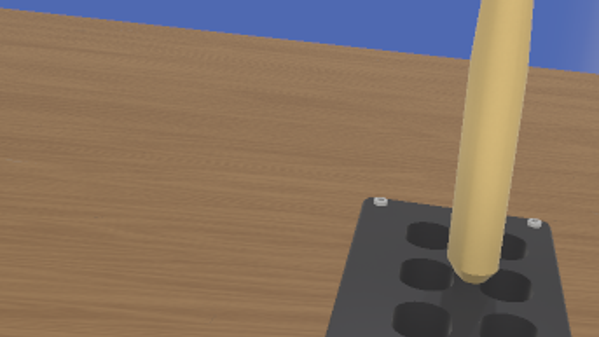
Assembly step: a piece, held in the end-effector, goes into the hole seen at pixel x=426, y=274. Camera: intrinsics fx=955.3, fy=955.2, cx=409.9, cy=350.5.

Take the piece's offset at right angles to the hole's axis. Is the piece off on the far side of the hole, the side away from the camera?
Yes

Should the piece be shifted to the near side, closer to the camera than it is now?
Yes

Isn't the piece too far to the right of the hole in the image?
Yes

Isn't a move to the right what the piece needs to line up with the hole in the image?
No

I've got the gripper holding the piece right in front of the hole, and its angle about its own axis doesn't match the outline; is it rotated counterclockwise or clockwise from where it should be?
It's rotated 25° counterclockwise from where it should be.

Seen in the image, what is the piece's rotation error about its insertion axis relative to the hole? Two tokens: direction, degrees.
anticlockwise 25

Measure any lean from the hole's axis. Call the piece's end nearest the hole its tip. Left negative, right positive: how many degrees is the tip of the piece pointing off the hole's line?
2°

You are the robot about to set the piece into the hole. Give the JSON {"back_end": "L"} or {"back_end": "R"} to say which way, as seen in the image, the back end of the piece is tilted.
{"back_end": "L"}

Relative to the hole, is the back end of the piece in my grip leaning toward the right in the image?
No
